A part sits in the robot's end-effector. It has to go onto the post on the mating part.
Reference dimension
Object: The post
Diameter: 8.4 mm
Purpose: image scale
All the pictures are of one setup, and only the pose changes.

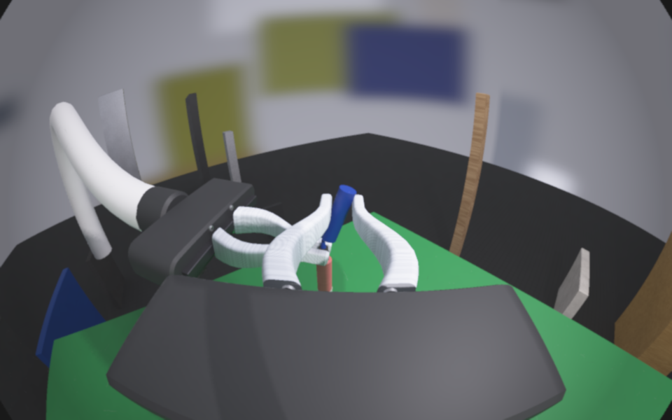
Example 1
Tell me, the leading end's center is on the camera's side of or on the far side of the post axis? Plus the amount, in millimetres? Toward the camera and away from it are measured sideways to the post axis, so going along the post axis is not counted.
Camera's side, 6.6 mm

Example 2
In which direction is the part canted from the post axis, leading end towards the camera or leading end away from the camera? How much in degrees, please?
Away, 1°
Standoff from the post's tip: 5.4 mm

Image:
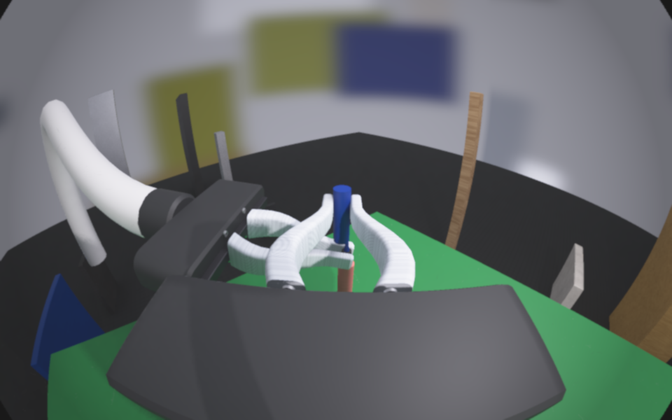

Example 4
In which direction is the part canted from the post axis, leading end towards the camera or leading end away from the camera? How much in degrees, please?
0°
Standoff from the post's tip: 1.6 mm

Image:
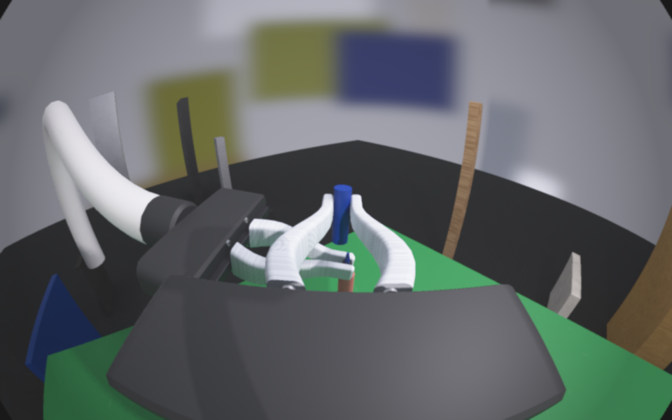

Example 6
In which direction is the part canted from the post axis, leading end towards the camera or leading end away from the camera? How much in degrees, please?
Towards, 2°
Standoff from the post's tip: 10.7 mm

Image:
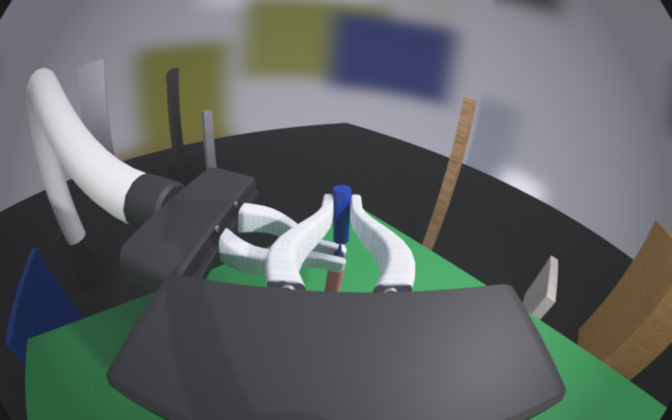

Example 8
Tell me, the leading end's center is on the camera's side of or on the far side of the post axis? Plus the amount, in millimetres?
Far side, 2.0 mm

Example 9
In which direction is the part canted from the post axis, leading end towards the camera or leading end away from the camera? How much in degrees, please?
Towards, 2°
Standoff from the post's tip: 3.6 mm

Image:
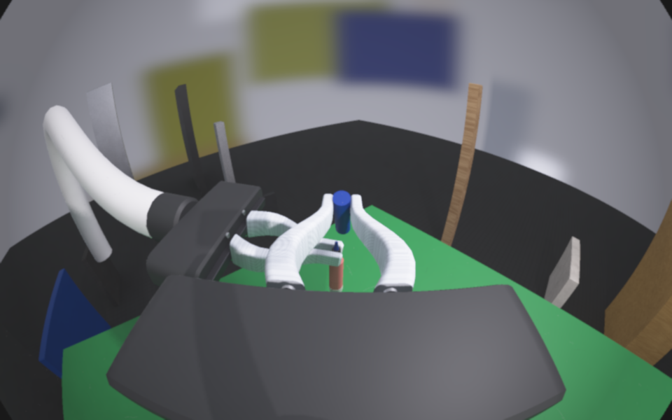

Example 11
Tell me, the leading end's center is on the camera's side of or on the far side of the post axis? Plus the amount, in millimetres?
Camera's side, 0.1 mm

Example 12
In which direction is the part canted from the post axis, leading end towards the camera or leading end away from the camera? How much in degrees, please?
Away, 26°
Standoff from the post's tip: 14.1 mm

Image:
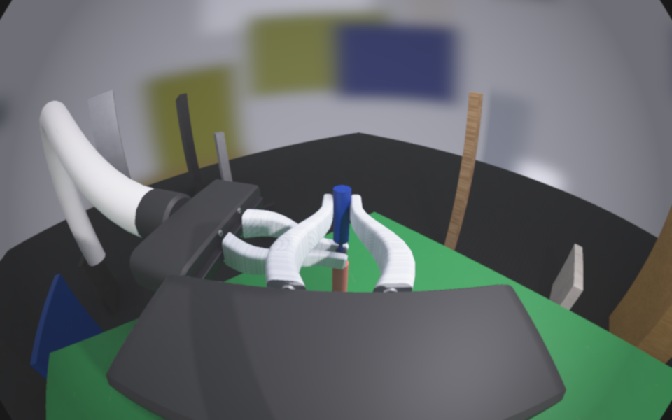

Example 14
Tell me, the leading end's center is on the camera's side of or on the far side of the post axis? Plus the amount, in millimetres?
0.0 mm

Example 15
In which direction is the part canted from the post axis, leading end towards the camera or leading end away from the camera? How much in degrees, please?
0°
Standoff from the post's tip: 1.6 mm

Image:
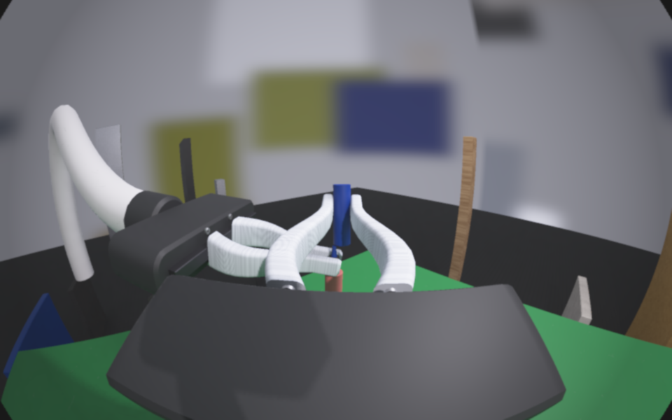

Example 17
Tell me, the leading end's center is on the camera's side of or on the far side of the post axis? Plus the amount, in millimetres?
Far side, 2.6 mm

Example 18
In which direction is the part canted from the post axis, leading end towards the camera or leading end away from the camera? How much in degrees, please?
Towards, 5°
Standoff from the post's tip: 0.7 mm

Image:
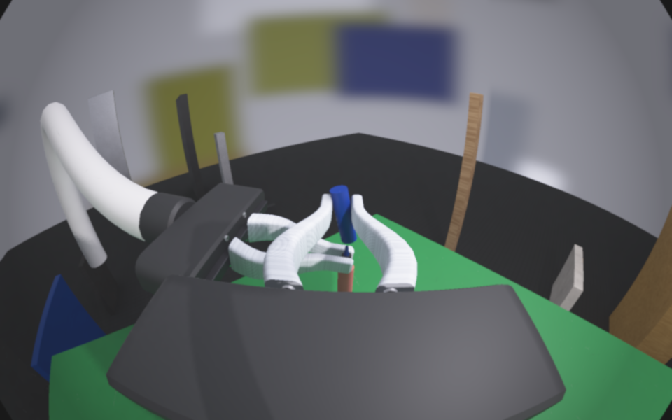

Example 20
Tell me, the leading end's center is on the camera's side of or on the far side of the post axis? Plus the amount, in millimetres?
Far side, 1.3 mm

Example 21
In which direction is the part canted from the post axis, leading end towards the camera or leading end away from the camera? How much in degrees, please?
Away, 2°
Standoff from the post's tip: 5.7 mm
